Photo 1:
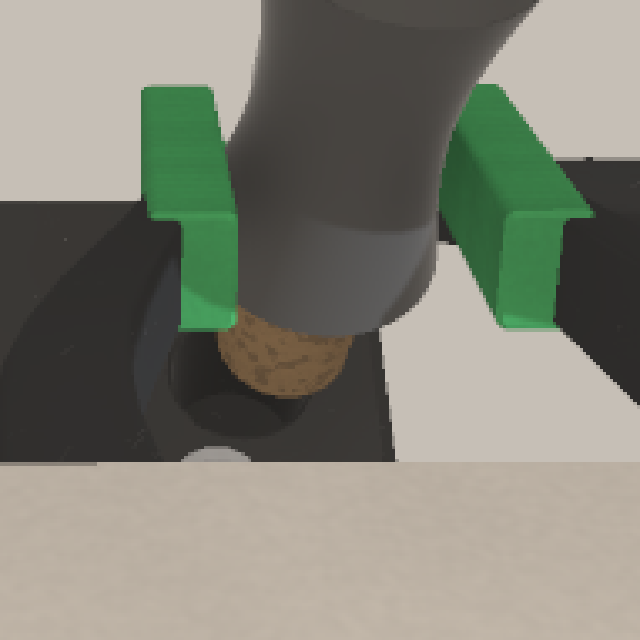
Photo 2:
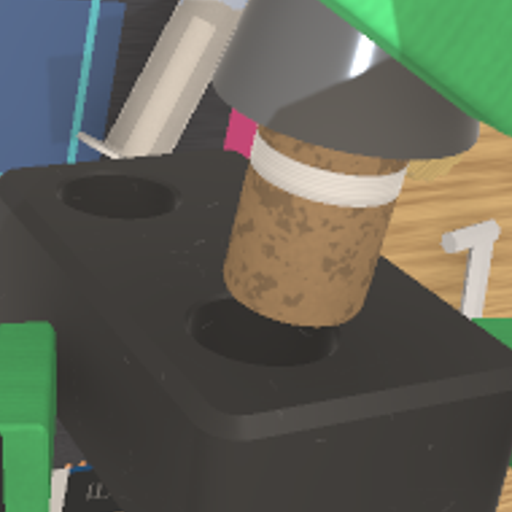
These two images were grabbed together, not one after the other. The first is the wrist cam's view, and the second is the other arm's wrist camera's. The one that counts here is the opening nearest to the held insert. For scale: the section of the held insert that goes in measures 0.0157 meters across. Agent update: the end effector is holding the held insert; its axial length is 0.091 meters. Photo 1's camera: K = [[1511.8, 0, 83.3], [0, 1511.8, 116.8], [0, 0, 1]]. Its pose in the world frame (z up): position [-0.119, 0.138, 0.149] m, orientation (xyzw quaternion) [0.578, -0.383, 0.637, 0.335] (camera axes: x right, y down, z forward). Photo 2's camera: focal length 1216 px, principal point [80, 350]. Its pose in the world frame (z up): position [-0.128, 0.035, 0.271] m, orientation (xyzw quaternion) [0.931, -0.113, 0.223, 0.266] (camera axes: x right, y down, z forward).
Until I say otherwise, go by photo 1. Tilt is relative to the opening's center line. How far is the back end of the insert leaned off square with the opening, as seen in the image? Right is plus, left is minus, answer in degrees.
4°

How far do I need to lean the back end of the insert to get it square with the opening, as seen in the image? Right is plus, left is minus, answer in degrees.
-4°

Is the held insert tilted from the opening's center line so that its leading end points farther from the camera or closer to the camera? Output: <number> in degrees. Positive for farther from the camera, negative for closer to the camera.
-5

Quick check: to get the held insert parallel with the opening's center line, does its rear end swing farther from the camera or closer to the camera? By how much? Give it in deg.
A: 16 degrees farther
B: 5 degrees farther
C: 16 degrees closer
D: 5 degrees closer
D

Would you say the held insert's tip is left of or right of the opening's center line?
right

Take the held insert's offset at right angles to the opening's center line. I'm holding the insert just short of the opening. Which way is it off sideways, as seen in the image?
Right.

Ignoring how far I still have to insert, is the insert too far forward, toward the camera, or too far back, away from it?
It's too far back.

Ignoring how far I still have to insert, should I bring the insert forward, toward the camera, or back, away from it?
I should bring it forward.
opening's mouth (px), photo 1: [240, 372]
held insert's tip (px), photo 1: [280, 343]
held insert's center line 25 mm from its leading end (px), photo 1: [318, 215]
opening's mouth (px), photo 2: [262, 326]
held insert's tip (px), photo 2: [291, 290]
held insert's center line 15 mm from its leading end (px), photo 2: [326, 166]
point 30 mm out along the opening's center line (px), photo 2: [298, 73]
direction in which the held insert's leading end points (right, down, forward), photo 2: [-0.15, 0.83, 0.54]
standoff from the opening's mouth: 7 mm
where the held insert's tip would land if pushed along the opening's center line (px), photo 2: [283, 344]
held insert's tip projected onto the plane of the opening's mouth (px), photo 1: [275, 370]
